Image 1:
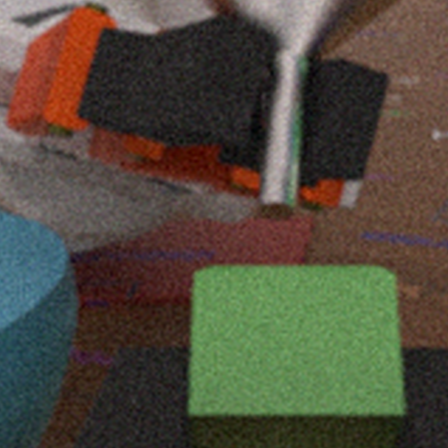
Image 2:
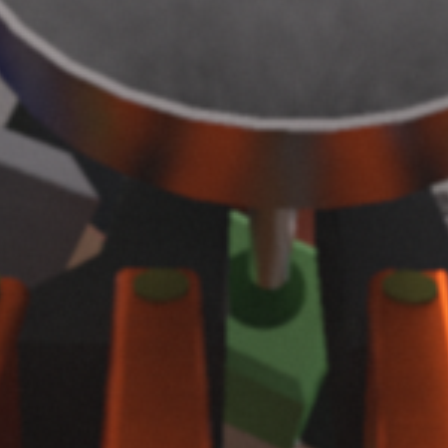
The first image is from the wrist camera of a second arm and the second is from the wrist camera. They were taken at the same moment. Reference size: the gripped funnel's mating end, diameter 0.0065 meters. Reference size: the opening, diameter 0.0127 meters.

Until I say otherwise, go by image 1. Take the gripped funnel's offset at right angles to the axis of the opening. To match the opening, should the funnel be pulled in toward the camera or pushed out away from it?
Pulled in
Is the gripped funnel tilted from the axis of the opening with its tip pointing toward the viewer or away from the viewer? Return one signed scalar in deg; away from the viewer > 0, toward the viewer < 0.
-1.8
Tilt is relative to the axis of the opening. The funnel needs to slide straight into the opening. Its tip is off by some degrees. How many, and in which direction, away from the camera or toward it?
1.8 degrees, toward the camera.
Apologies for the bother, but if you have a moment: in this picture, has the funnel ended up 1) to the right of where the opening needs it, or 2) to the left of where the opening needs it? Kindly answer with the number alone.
2
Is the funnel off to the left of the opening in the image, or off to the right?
It's off to the left.
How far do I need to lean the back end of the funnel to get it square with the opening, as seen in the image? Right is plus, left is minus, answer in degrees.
-3.7°
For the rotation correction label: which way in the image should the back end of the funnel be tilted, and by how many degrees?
Left, 3.7°
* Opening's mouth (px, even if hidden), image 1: [293, 294]
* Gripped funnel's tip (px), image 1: [276, 211]
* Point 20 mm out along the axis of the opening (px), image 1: [291, 163]
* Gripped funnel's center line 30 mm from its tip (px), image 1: [288, 46]
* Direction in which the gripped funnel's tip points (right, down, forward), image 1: [-0.07, 0.84, -0.55]
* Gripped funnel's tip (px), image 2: [269, 270]
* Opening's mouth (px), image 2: [261, 287]
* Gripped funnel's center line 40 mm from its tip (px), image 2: [279, 76]
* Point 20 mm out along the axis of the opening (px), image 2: [276, 211]
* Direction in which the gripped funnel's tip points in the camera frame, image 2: [-0.02, 0.68, 0.73]
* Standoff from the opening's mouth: 15.4 mm
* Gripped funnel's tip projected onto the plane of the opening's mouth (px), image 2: [258, 326]
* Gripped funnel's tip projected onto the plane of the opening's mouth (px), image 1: [277, 312]
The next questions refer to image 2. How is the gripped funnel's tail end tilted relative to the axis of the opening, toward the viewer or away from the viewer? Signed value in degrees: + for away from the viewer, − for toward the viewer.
-0.7
